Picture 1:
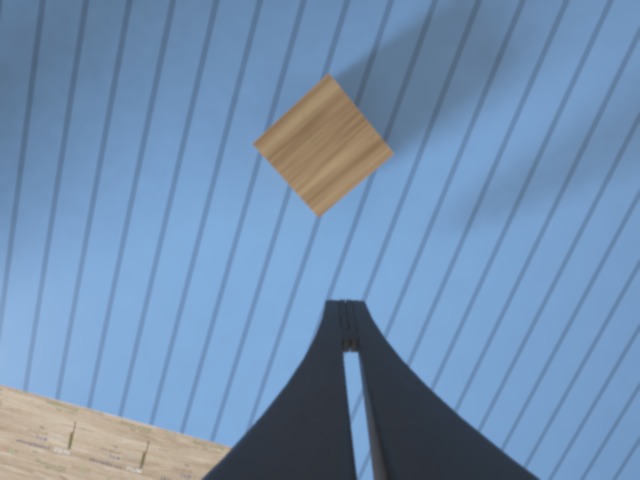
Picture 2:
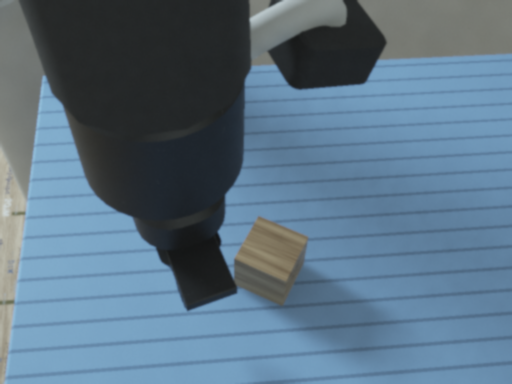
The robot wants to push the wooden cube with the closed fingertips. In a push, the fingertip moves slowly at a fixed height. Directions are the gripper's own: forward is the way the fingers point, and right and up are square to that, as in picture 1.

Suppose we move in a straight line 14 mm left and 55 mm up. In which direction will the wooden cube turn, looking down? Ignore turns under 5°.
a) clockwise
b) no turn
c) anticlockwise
a

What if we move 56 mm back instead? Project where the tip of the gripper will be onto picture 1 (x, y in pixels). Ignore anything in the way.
[355, 392]
